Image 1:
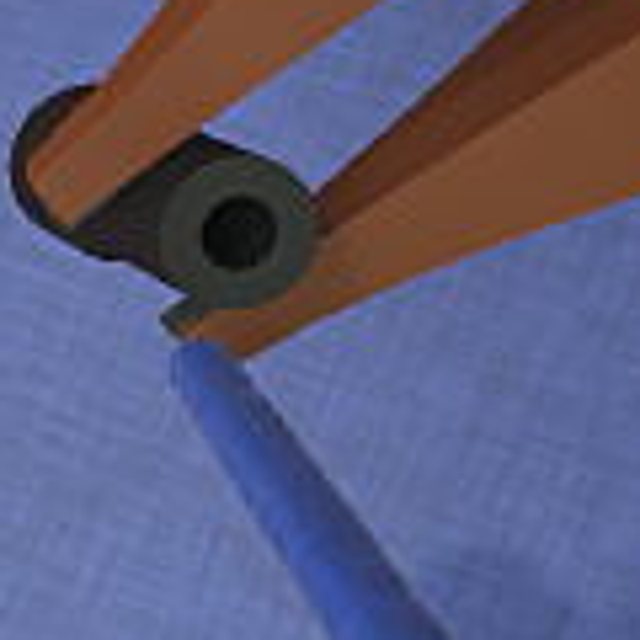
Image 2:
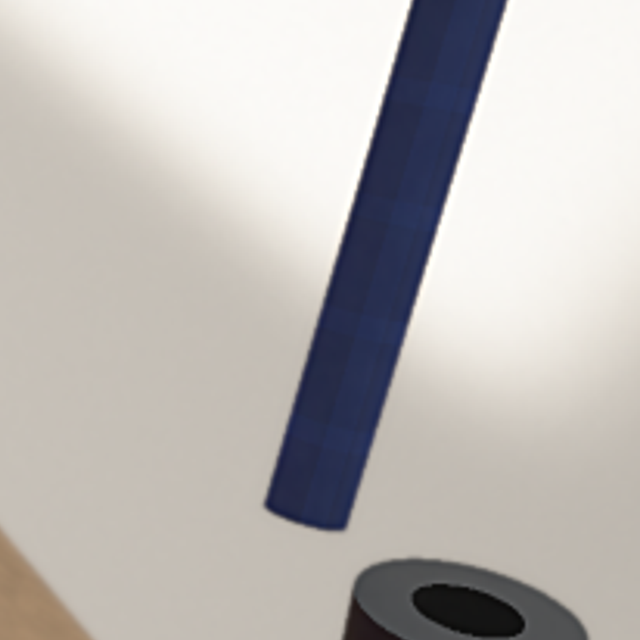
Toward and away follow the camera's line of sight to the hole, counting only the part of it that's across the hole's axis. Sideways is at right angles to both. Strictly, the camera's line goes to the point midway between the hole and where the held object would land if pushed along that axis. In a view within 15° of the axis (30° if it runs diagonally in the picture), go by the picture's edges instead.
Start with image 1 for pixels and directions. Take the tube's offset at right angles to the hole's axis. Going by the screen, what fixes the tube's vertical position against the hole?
Bring it higher

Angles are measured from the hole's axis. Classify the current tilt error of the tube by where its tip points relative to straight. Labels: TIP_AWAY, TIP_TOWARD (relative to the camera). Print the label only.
TIP_AWAY

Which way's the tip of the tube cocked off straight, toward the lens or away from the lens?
Away

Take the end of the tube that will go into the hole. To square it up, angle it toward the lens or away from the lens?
Toward the lens
